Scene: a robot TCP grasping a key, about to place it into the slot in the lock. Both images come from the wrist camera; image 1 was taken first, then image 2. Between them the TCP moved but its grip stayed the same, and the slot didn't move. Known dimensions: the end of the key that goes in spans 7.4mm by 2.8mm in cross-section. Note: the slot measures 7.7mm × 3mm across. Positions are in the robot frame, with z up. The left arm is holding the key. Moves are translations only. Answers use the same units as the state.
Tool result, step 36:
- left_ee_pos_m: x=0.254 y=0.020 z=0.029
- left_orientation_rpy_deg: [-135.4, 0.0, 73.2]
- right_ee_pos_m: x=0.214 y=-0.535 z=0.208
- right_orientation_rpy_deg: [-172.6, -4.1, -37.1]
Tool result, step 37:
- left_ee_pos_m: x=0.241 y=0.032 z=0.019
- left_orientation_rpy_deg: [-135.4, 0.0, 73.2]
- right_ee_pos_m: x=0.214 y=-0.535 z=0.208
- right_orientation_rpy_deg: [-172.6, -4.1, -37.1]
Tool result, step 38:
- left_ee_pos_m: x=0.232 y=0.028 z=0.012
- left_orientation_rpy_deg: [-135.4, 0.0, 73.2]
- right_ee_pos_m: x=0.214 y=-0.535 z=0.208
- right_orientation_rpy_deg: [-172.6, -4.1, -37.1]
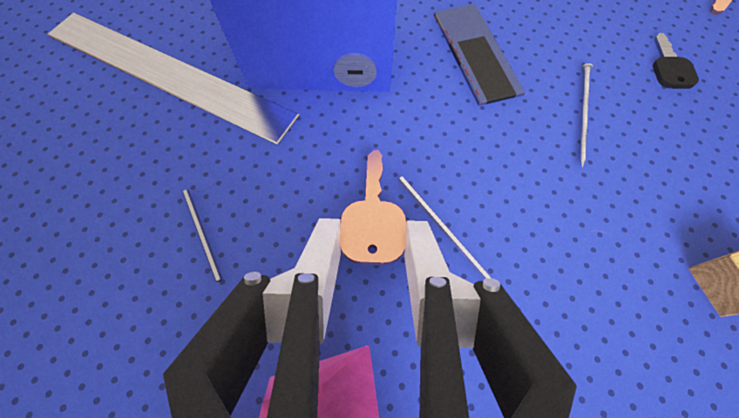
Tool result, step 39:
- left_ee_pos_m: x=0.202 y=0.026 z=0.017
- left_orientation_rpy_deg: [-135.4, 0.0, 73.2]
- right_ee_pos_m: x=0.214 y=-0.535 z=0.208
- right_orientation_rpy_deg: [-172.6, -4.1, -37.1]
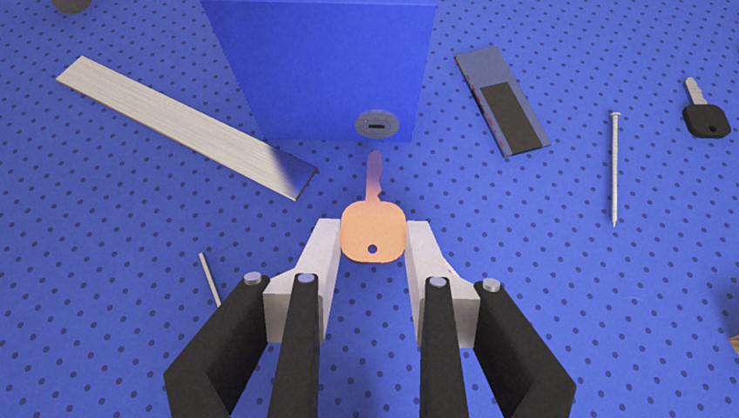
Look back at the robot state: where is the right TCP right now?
x=0.214 y=-0.535 z=0.208
